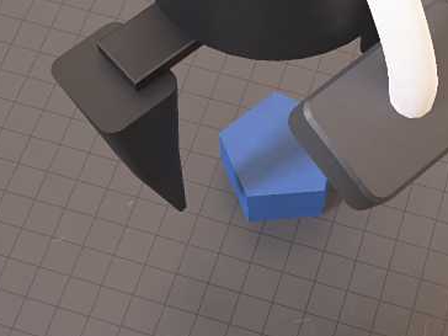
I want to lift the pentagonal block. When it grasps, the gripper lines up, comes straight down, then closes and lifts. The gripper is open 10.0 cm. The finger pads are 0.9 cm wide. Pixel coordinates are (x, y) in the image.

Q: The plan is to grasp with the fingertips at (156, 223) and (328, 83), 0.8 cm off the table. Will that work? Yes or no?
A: Yes
